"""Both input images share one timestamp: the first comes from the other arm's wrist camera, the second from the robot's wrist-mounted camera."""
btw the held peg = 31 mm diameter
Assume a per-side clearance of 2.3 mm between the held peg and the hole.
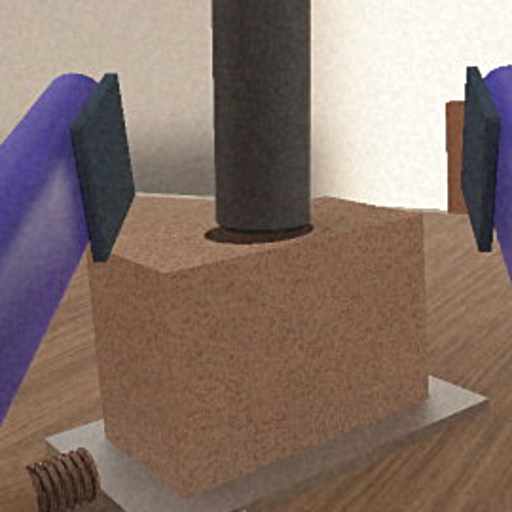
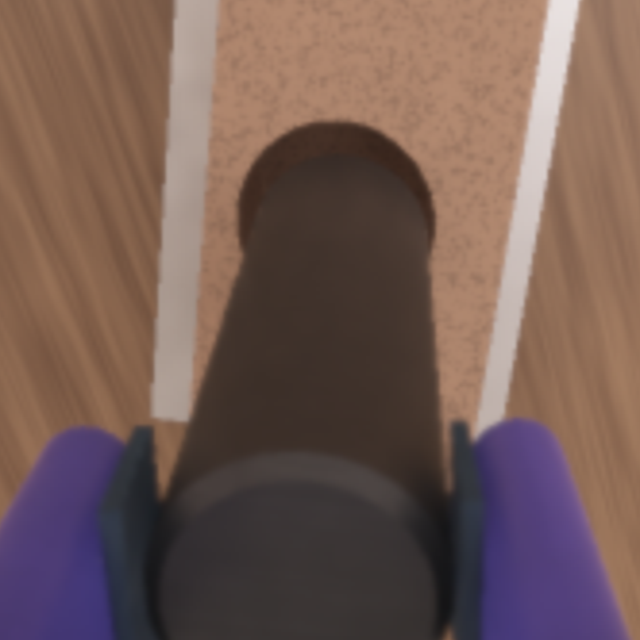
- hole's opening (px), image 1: (259, 230)
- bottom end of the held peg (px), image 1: (263, 226)
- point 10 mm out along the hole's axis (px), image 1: (257, 200)
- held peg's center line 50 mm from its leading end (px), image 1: (262, 72)
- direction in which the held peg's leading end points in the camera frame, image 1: [-0.01, 0.99, 0.15]
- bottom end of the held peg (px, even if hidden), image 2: (341, 240)
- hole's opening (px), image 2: (336, 224)
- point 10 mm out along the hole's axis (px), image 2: (335, 236)
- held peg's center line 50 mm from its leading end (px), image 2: (330, 334)
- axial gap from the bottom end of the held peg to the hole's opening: 0.9 mm
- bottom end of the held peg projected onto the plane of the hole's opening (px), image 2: (341, 239)
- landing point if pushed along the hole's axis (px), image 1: (263, 229)

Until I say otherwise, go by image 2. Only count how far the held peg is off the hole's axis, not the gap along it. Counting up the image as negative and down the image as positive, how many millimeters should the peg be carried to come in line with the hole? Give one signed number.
-2.7 mm

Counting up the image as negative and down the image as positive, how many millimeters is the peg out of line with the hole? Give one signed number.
+2.7 mm

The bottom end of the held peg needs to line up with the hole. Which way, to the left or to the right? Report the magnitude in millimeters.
left, 0.8 mm

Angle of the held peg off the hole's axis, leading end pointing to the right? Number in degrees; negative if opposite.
1

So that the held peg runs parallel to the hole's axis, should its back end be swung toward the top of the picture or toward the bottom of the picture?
up

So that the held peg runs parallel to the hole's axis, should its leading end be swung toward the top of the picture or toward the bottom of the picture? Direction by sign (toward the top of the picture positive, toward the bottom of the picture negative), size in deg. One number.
-3
